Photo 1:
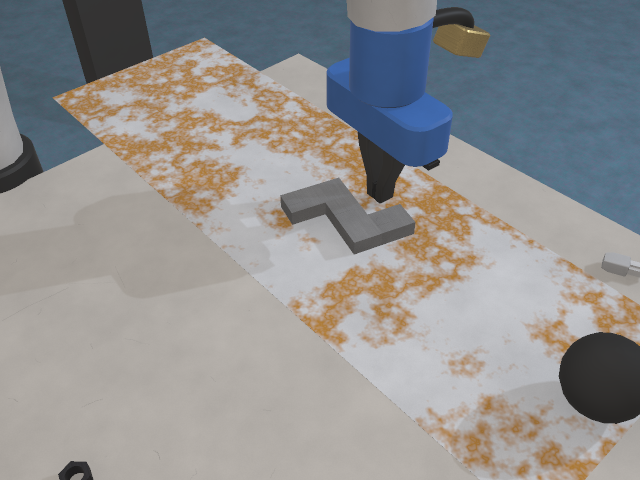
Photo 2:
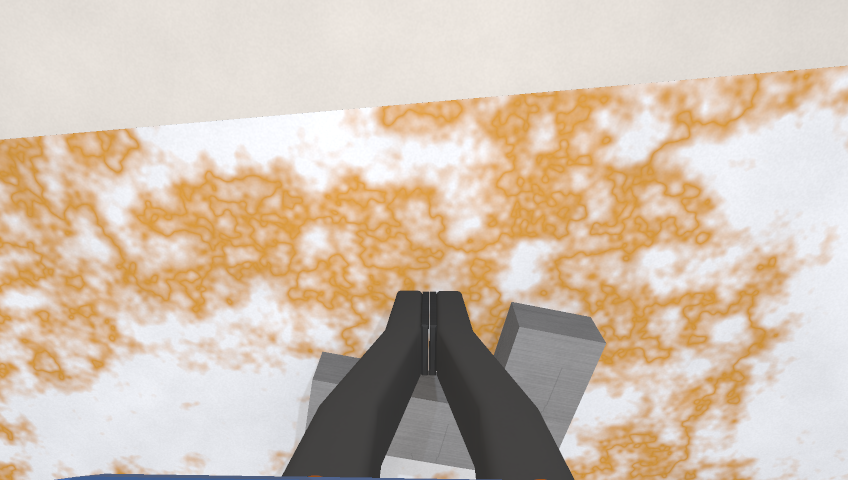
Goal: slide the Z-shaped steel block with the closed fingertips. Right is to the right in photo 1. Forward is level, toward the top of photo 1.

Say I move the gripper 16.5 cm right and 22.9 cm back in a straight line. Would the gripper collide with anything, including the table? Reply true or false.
true
